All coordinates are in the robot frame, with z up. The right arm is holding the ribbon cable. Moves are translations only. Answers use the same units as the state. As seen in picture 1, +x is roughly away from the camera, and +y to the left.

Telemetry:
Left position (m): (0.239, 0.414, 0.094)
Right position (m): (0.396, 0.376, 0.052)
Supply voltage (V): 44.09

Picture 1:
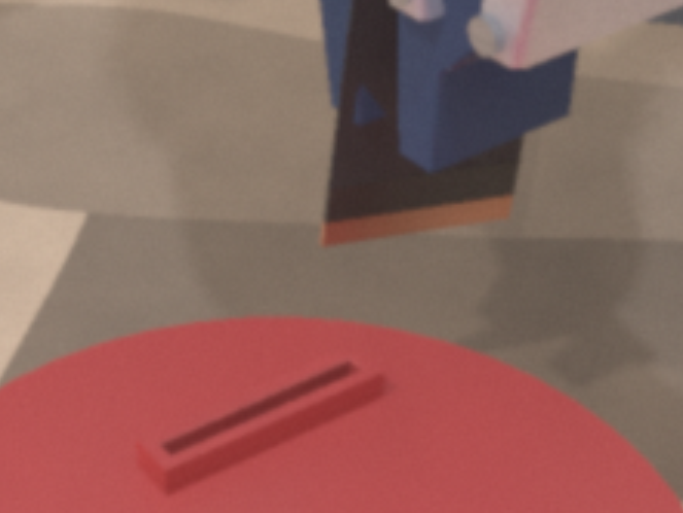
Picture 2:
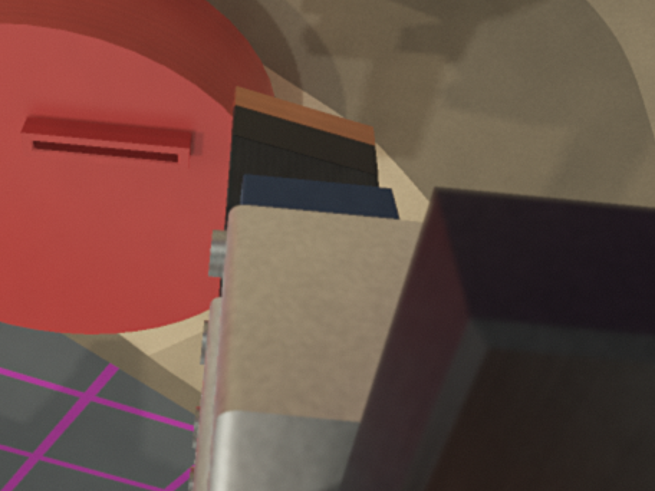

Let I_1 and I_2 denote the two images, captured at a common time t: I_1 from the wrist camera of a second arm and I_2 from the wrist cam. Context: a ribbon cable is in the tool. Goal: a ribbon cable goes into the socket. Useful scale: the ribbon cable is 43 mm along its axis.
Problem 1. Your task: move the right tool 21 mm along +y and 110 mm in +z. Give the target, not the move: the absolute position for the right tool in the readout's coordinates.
(0.396, 0.397, 0.162)
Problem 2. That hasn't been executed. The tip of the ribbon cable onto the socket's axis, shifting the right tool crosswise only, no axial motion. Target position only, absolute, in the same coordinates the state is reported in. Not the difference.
(0.364, 0.398, 0.052)
